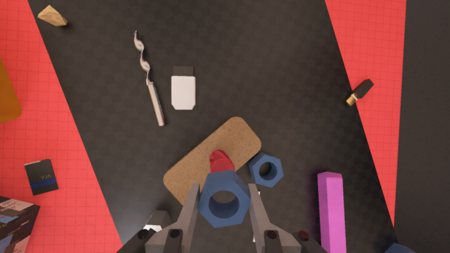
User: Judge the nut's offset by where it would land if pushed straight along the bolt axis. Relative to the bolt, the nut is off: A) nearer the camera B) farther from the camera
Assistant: B

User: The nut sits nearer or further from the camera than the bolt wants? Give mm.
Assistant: Further, 13 mm.

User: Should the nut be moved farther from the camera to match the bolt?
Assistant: No

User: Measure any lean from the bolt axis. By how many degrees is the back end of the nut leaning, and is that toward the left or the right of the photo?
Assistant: 8°, toward the left.

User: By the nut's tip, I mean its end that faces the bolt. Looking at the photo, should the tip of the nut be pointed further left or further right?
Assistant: It should be pointed further left.

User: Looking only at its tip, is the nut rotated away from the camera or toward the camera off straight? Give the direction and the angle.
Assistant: Toward the camera, 7°

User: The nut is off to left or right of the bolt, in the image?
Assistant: Left
